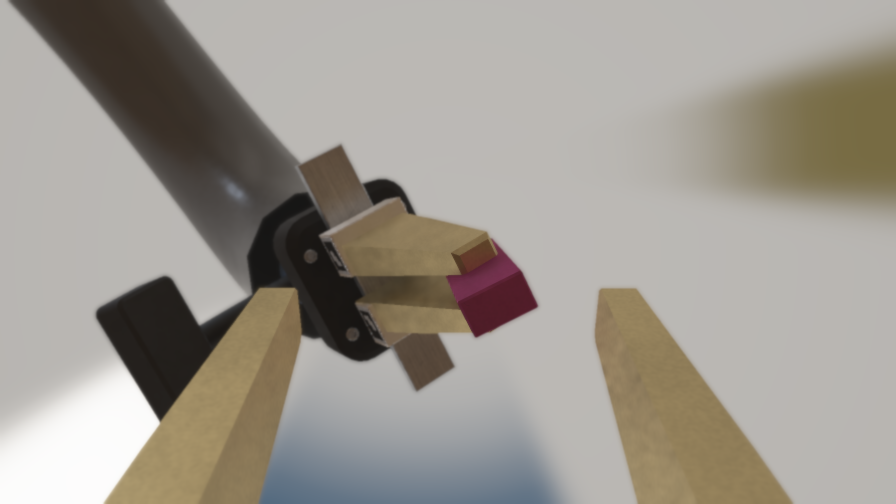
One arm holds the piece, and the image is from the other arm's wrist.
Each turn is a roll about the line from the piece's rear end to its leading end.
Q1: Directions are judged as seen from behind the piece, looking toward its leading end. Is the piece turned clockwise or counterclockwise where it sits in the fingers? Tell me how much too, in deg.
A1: 0.0 degrees
